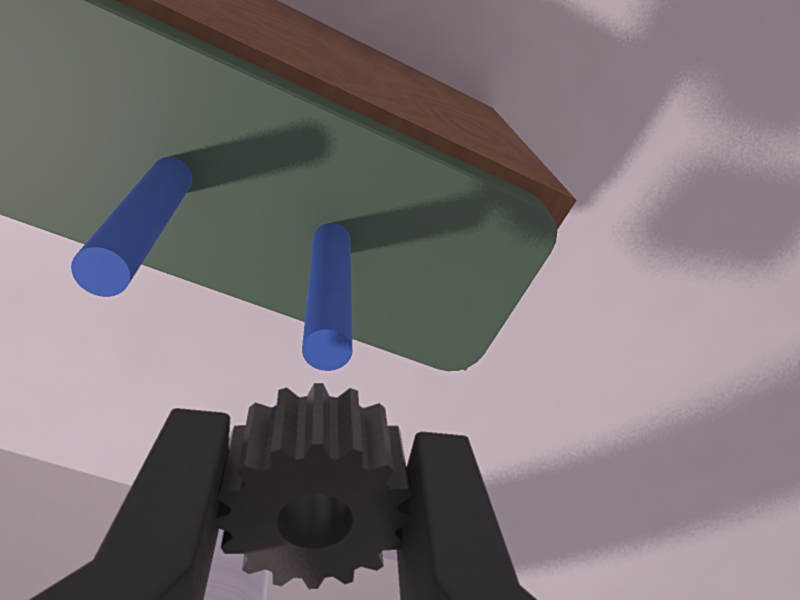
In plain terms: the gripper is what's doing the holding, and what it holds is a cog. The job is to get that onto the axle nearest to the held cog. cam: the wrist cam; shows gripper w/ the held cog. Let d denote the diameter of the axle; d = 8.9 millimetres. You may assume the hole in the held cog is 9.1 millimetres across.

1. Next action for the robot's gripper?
Swing the cog's tail end 3 degrees farther from the camera, pivoting on its leading end. Move the cog 0.09 cm right. Then slide it straight on.
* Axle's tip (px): (327, 350)
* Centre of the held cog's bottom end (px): (316, 455)
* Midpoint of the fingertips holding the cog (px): (317, 469)
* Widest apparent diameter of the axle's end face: 51 px
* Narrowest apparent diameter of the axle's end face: 41 px
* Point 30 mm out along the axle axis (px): (322, 481)
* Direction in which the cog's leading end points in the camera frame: [-0.09, -0.45, 0.89]
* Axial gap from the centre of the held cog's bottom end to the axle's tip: 2.57 cm
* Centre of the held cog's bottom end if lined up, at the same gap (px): (323, 457)
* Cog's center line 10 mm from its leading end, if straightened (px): (313, 513)
